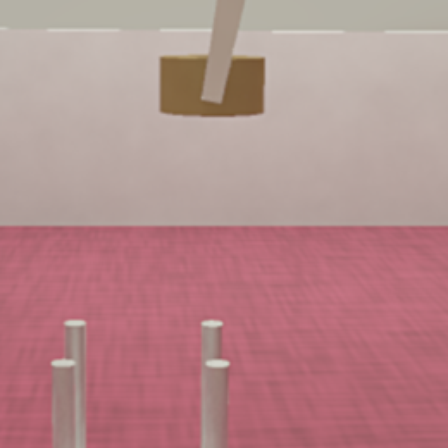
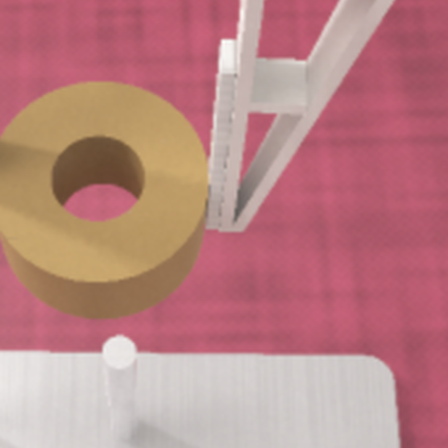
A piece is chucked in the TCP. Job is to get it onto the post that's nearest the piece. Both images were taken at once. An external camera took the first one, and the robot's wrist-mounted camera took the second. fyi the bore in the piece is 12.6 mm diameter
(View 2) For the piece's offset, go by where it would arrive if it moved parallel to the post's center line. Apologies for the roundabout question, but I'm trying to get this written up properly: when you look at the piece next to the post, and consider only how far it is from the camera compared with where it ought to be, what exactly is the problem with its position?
It's too close to the camera
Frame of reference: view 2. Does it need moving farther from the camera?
Yes.
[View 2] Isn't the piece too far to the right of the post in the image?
No
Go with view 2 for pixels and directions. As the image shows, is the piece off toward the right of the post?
No
